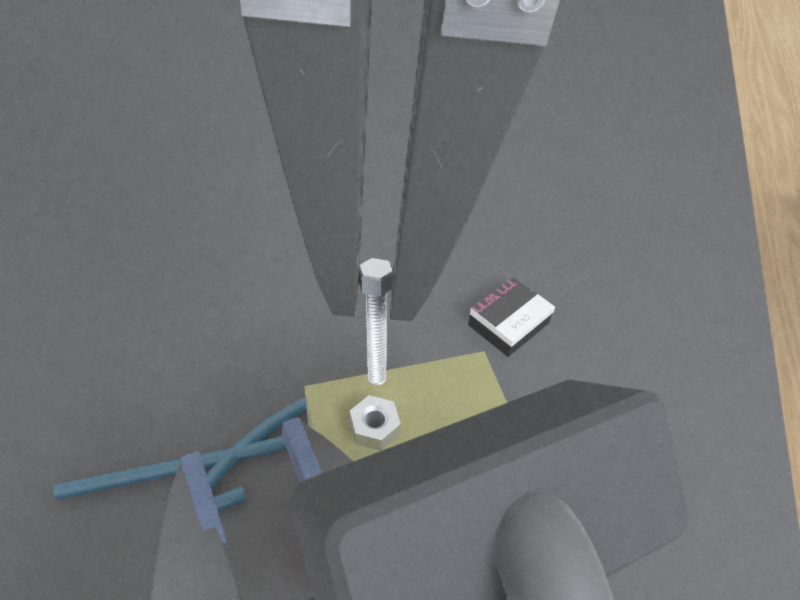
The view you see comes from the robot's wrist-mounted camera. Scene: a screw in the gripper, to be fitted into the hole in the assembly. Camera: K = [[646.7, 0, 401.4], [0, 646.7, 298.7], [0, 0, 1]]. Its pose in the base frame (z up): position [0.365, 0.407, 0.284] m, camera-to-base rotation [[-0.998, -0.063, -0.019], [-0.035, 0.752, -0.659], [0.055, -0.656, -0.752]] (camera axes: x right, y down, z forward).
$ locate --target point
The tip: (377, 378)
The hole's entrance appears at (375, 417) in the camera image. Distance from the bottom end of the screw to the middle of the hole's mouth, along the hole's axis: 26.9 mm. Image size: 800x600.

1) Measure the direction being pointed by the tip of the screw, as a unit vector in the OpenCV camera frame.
[-0.02, 0.77, 0.64]
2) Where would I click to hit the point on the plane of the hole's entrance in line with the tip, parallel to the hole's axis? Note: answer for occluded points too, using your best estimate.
(375, 421)
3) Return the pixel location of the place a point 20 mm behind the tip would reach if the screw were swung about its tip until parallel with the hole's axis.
(378, 340)
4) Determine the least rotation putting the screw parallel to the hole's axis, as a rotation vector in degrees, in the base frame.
[-9, -2, 0]
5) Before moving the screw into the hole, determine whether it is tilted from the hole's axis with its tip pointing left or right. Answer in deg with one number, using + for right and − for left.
2
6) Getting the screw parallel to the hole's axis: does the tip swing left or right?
Left
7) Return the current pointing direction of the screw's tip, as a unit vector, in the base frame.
[-0.04, 0.16, -0.99]
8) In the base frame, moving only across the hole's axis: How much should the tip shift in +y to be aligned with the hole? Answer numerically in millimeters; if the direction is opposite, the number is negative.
-1.9
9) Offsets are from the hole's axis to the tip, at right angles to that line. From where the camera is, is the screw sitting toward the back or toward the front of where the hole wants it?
front
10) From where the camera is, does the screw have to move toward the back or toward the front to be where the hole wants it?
back
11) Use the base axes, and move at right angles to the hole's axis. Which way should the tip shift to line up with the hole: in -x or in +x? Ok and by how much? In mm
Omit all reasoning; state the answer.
0.1 mm +x
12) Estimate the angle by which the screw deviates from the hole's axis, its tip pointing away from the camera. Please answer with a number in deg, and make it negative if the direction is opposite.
-9
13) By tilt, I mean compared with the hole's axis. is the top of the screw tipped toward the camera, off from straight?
no
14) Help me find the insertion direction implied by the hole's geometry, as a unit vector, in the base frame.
[0.00, 0.00, -1.00]
